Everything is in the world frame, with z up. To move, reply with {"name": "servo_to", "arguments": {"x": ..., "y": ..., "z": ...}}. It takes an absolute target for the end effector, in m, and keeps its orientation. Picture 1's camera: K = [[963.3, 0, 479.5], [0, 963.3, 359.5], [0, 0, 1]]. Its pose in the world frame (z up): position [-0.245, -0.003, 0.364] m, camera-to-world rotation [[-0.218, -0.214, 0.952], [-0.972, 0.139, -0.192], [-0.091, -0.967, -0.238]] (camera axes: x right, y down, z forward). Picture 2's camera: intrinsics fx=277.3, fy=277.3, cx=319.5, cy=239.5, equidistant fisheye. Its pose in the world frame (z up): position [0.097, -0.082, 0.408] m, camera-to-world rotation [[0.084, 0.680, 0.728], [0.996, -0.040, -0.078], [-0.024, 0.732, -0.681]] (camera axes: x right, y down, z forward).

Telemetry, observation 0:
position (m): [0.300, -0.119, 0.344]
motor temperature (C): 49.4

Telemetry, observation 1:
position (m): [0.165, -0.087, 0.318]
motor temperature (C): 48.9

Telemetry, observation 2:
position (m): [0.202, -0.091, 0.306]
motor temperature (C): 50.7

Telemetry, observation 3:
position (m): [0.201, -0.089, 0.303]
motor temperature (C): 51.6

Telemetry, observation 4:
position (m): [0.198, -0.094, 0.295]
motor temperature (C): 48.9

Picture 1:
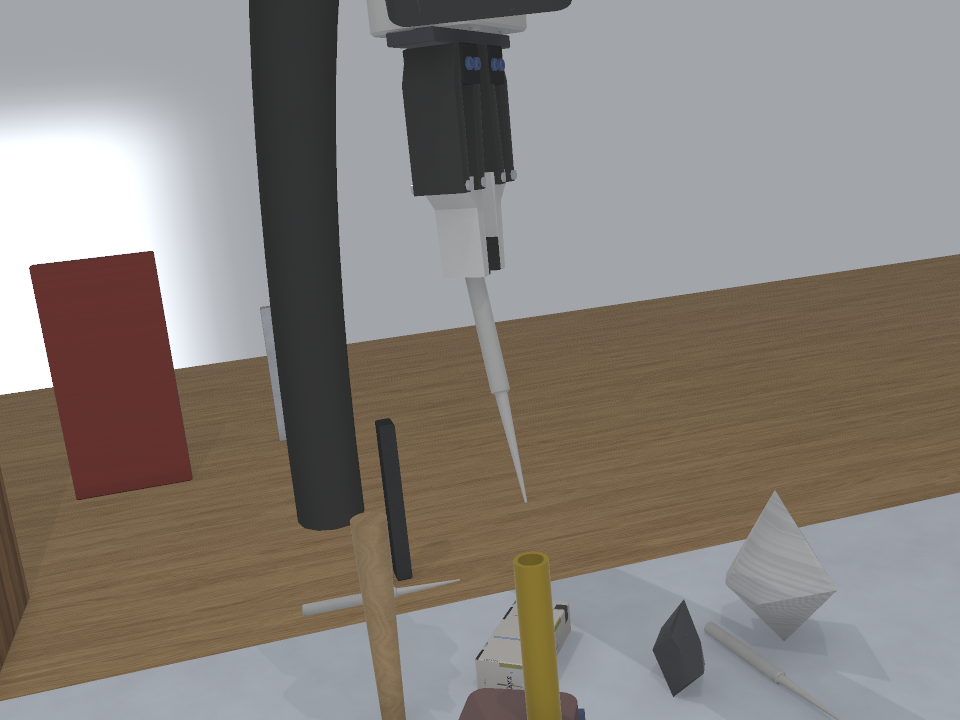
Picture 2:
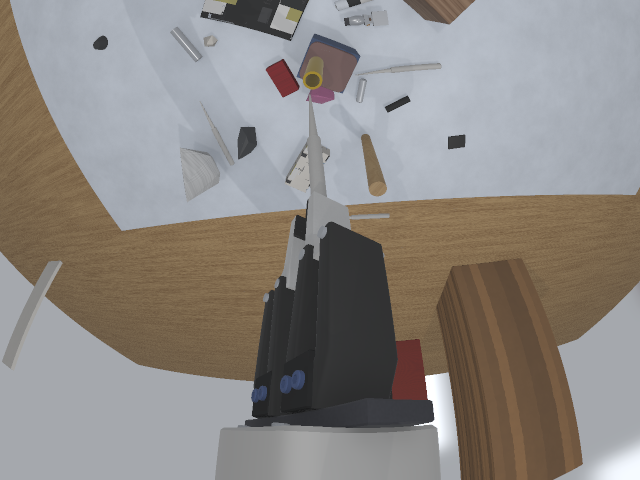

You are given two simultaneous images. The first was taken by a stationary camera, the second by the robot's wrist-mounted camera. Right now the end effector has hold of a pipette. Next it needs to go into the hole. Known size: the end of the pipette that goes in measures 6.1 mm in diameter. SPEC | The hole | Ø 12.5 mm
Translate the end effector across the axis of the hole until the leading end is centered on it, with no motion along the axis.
{"name": "servo_to", "arguments": {"x": 0.193, "y": -0.093, "z": 0.295}}
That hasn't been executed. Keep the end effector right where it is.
{"name": "servo_to", "arguments": {"x": 0.198, "y": -0.094, "z": 0.295}}
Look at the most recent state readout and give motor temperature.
48.9 C
